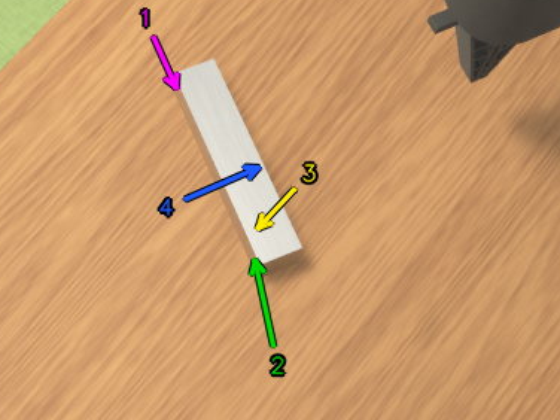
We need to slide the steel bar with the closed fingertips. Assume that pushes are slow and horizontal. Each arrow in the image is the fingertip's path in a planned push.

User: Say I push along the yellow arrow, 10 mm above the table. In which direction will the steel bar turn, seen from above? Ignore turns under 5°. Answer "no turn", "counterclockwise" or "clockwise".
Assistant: clockwise
